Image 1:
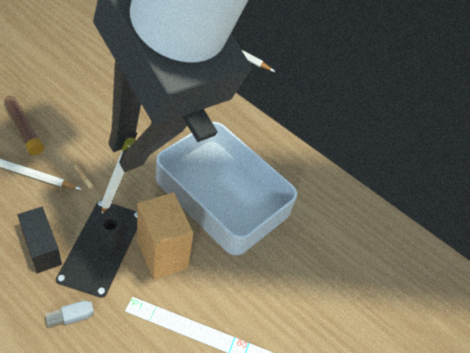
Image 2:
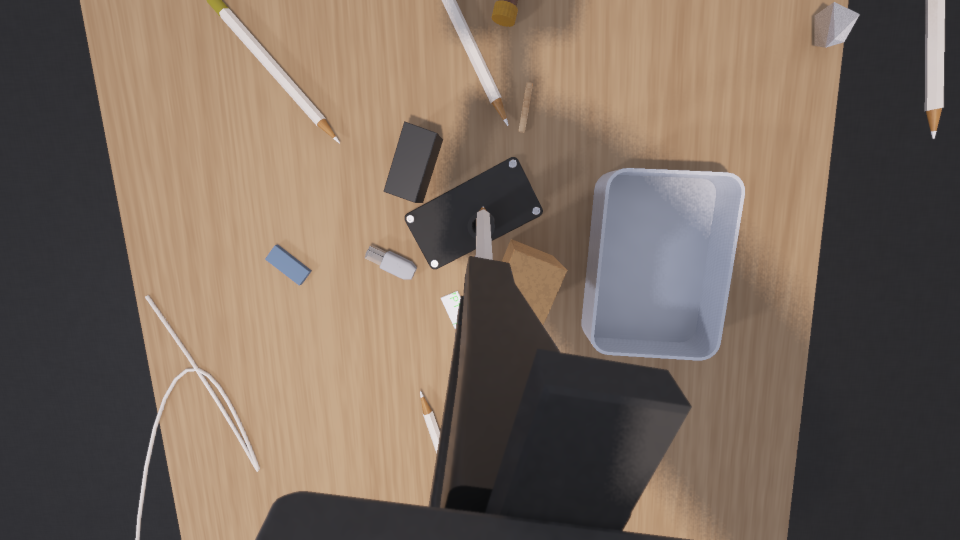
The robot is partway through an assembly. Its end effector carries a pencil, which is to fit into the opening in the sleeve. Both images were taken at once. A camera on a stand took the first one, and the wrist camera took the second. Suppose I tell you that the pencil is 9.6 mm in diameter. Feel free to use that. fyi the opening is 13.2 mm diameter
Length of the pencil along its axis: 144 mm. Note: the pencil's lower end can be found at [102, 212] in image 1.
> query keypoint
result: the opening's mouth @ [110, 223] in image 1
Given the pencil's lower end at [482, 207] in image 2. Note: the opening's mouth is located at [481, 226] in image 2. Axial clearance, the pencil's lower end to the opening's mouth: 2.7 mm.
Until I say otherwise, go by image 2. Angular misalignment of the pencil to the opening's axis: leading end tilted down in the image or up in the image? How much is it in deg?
16° up
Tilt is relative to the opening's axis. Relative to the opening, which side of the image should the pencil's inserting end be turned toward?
Right
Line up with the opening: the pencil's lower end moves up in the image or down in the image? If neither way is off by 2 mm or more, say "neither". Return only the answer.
down
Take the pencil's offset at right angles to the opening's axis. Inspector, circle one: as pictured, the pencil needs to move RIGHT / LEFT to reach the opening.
Left
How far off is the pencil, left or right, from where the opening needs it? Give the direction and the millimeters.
1 mm right
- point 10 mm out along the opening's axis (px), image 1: [110, 218]
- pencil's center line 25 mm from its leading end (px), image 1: [106, 202]
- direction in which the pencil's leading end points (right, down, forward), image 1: [-0.36, 0.44, 0.82]
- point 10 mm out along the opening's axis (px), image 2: [480, 227]
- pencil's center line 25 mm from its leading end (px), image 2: [483, 217]
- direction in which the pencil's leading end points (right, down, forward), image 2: [0.00, -0.43, 0.90]
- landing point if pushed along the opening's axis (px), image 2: [483, 206]
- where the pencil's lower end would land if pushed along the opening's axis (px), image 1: [102, 214]
